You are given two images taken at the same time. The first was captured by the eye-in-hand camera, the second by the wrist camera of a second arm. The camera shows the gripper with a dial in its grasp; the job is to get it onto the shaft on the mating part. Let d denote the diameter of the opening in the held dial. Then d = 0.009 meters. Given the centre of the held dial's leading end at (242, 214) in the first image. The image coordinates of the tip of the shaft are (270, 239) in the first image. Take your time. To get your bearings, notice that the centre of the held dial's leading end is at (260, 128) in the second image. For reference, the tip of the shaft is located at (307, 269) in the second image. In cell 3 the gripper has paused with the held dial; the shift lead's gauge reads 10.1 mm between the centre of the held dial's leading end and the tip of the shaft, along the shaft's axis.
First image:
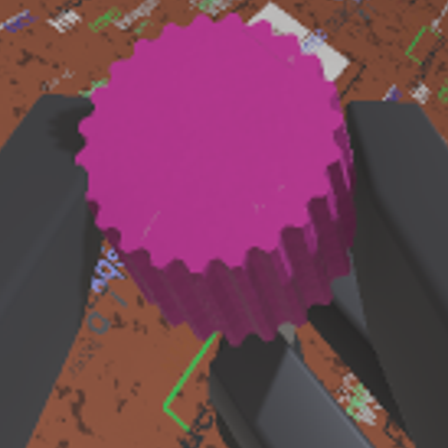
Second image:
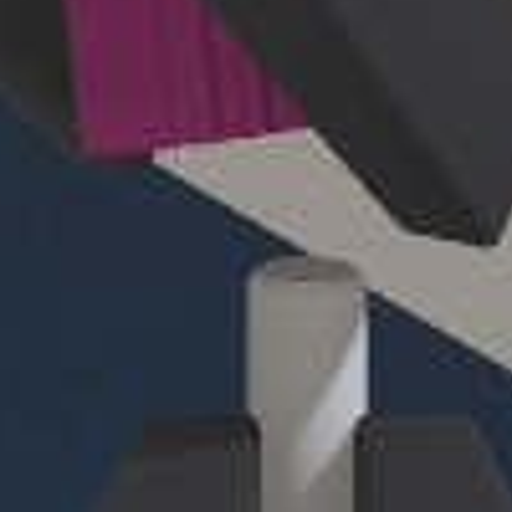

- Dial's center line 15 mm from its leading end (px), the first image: (216, 152)
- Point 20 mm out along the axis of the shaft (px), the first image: (277, 161)
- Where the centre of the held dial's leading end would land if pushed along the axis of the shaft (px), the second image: (259, 264)
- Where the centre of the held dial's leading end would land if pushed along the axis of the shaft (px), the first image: (240, 251)
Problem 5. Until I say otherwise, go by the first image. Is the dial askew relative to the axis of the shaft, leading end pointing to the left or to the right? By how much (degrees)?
Right, 11°
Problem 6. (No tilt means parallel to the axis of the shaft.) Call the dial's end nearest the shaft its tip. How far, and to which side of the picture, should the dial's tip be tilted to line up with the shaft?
11° to the left
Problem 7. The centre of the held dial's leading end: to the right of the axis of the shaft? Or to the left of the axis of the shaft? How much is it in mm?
Left, 3.4 mm
